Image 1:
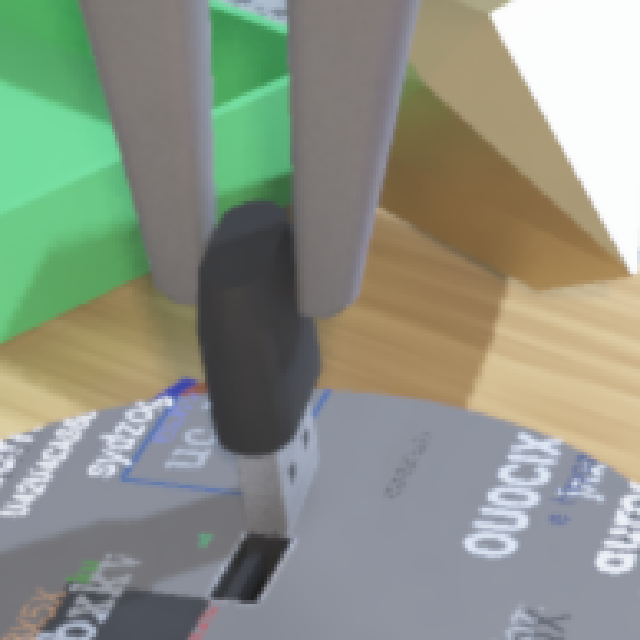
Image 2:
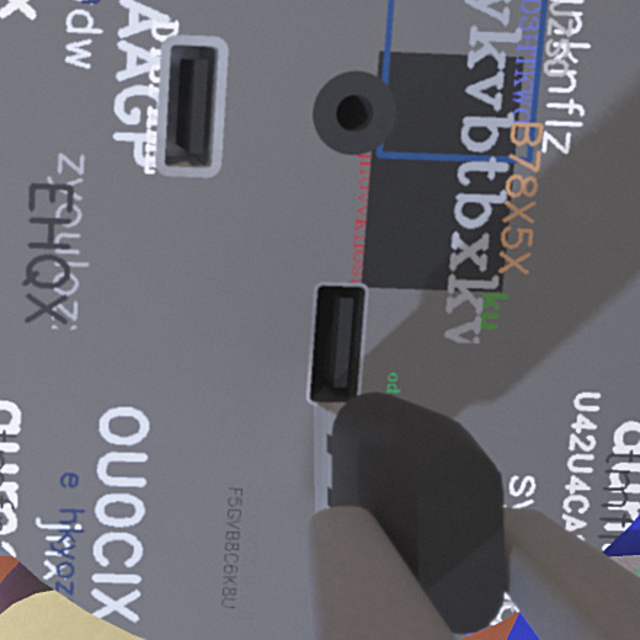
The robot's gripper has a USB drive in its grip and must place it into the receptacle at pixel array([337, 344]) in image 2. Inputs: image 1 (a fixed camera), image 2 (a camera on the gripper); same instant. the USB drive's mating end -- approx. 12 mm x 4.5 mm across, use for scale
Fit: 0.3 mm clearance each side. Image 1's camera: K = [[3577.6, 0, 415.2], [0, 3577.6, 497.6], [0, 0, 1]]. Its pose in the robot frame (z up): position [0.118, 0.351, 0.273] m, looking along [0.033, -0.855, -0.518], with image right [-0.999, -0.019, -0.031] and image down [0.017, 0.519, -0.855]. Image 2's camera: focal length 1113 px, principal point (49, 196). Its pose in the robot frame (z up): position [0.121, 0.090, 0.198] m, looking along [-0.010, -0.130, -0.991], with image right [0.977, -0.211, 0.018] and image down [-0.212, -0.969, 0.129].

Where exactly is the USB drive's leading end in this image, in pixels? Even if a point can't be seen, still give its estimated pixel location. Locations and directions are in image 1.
(284, 495)
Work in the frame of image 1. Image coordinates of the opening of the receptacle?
(251, 568)
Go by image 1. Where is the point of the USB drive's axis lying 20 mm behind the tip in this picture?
(259, 340)
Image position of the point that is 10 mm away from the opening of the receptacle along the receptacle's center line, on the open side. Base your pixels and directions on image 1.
(245, 481)
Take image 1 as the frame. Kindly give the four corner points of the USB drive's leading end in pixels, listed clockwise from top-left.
(277, 456), (320, 459), (290, 536), (247, 533)
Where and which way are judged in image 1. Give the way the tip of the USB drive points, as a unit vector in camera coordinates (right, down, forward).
[0.10, 0.76, 0.65]
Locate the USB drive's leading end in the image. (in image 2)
(335, 459)
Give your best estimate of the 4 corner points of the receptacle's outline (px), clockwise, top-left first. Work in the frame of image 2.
(317, 284), (365, 286), (356, 403), (309, 401)
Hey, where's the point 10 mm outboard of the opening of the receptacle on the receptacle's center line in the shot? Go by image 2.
(365, 371)
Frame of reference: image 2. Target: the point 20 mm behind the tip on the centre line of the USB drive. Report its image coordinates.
(404, 504)
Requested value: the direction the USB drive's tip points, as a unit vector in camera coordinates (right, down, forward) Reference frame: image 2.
[-0.05, 0.04, 1.00]
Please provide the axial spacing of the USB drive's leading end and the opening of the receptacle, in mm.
1.2
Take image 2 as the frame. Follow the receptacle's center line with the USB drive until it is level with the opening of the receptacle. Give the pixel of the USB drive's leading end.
(331, 455)
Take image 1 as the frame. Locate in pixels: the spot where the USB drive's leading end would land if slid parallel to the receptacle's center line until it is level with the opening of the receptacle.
(284, 505)
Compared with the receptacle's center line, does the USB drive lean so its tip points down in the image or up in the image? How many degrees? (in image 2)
10 degrees down
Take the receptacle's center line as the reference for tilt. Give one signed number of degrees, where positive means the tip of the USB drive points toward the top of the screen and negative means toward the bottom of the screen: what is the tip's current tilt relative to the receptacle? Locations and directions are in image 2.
-10
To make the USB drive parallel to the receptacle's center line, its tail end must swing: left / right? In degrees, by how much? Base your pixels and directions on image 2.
2 degrees left
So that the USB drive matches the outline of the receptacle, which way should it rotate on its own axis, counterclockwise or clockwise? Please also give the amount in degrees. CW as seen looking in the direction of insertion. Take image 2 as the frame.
2 degrees clockwise
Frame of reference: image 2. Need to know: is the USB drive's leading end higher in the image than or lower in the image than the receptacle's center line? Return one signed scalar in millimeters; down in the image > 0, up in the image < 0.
+12.1
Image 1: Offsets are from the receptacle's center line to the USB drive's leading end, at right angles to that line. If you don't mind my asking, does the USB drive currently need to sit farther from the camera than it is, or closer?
closer
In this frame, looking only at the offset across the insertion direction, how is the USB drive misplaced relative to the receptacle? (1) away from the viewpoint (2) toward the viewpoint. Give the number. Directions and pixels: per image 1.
1
